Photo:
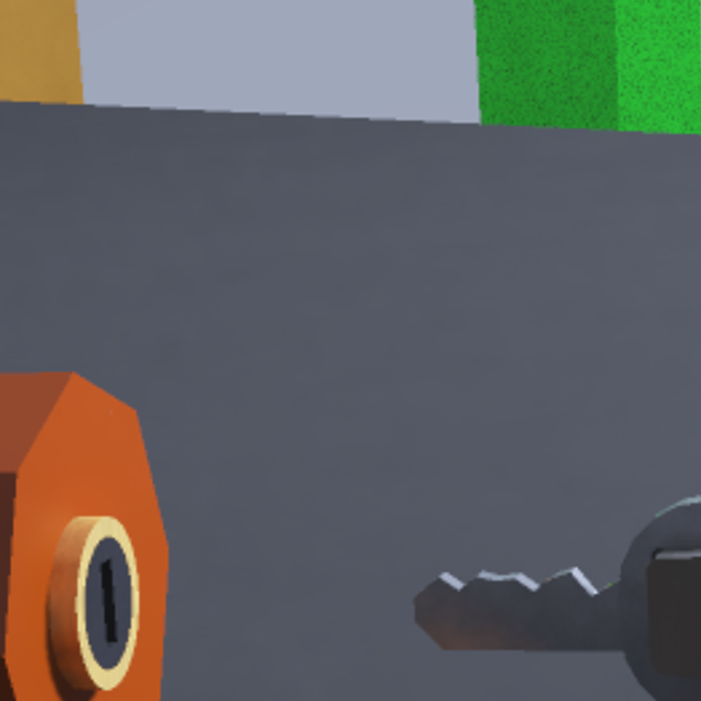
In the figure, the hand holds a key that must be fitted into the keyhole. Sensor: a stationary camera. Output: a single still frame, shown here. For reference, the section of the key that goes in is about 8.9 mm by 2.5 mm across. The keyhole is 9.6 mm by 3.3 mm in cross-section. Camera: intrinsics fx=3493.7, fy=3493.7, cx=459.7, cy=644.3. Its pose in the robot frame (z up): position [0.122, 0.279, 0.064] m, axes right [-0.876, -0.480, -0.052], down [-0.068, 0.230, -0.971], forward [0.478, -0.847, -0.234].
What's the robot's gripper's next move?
It's lined up and straight, so slide it straight in.

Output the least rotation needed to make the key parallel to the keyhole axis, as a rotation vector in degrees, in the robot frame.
[0, 0, 0]

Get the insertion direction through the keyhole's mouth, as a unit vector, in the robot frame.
[0.97, 0.24, 0.00]

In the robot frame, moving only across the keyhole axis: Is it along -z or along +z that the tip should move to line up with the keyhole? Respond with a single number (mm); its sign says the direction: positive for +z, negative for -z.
0
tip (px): [417, 607]
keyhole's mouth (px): [108, 603]
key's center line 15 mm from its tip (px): [552, 608]
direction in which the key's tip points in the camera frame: [-0.97, -0.01, 0.26]
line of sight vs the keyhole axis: 69 degrees
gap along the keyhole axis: 36 mm
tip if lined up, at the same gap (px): [417, 605]
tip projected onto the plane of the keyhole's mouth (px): [108, 604]
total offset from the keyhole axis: 0 mm
